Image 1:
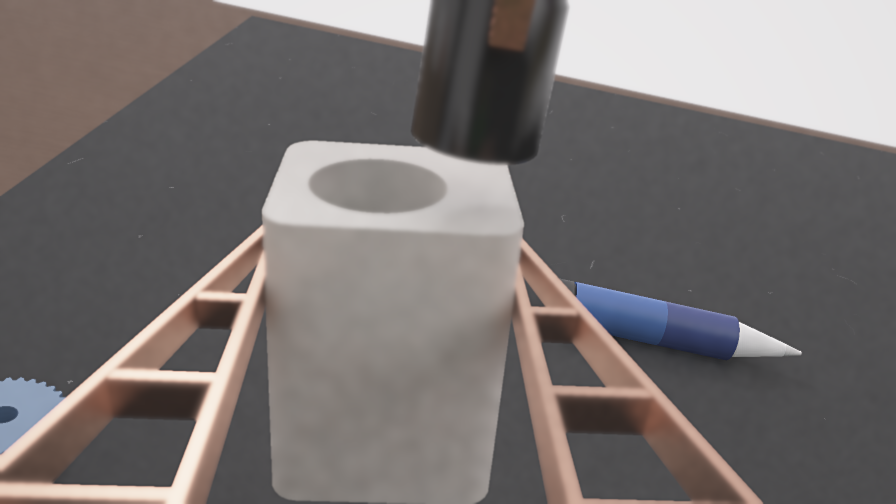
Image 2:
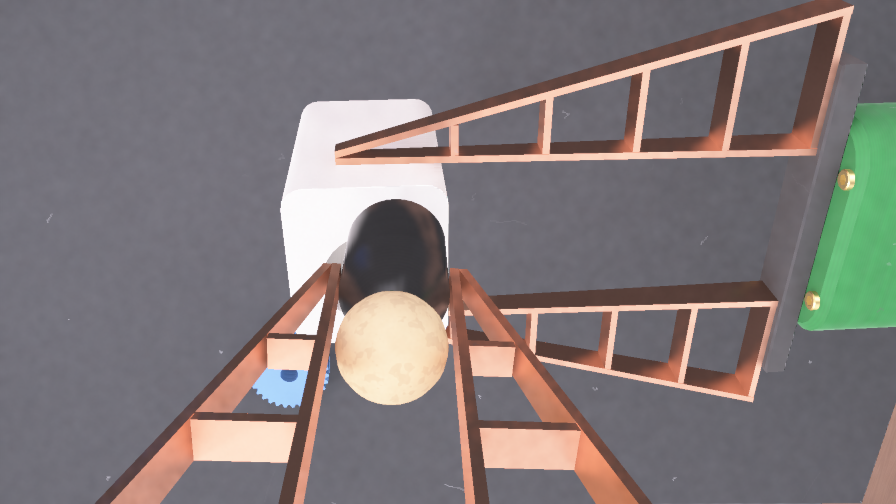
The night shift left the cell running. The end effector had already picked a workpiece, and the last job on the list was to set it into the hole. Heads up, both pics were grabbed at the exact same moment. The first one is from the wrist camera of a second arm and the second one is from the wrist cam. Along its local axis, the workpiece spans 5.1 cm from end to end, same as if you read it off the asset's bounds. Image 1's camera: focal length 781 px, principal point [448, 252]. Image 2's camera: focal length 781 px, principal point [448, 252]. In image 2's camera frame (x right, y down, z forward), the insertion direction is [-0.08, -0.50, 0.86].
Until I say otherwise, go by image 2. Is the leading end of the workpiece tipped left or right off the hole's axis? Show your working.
Leading end at [396, 243]
50 mm back along its center line: [390, 377]
If it were straight, that would be at [404, 399]
The difference has a component of 13.3 px left
At about 6.42 px/mm, that's 13.3 / 6.42 = 2.1 mm
Its rear end leans asin(2.1 / 50) = 2° that way, so its leading end points right
Answer: Right

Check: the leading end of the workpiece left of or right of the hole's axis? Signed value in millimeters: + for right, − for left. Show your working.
Leading end at [396, 243], hole at [374, 279]
Gap along the axis ≈ 10.4 mm
Pushed straight in, it lands at [395, 220]
Its miss has a component of 22.4 px right
Scale that way ≈ 4.38 px/mm
Offset = 22.4 / 4.38 = 5.1 mm
Answer: 5.1

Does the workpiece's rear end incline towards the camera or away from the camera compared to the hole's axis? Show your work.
If it were straight, the workpiece would be seen about 29° from end-on
It's seen about 24° from end-on
Its rear end leans 29 - 24 = 5° towards the camera, so its leading end points away from the camera
Answer: Towards

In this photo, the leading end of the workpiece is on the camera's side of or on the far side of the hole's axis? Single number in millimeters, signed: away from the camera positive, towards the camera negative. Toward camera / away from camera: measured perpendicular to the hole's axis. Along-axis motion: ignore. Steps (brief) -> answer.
Image 2: leading end at [396, 243], hole at [374, 279]
Image 1: leading end at [474, 143], hole at [378, 184]
Let g be the gap along the axis, d the offset away from image 2's camera, and s the offset to the right in image 2
s ≈ 5.1 mm
In image 2 it looks -7.7 mm out along the axis: 0.53 g + 0.85 d - 0.02 s = -7.7
In image 1 it looks 7.3 mm out along the axis: 0.92 g + 0.02 d - 0.39 s = 7.3
Solving: g = 10.4 mm, d = -15.4 mm
Answer: -15.4
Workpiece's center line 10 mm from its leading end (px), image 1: [485, 82]
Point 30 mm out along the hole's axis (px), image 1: [385, 5]
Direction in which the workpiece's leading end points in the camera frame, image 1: [-0.16, 0.89, 0.42]
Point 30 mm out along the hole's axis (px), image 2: [374, 359]
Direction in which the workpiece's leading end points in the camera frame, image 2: [-0.04, -0.42, 0.91]
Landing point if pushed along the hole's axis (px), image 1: [468, 201]

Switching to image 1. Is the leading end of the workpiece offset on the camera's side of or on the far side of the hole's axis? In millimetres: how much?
4.8 mm to the camera's side
